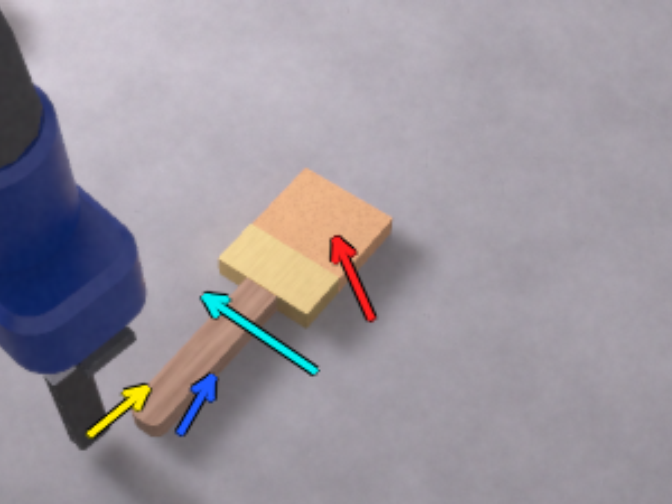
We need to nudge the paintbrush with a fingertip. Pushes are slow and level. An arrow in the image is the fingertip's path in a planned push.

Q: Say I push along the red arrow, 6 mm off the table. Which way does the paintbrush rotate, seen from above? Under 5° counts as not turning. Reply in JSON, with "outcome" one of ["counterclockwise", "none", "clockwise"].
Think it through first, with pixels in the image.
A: The push goes from (371, 317) to (336, 240).
In the image, it goes mostly up.
The center of mass is at (271, 283).
The push's line passes right of the center of mass.
Pushing up, right of the center of mass, turns it counterclockwise.
Answer: {"outcome": "counterclockwise"}
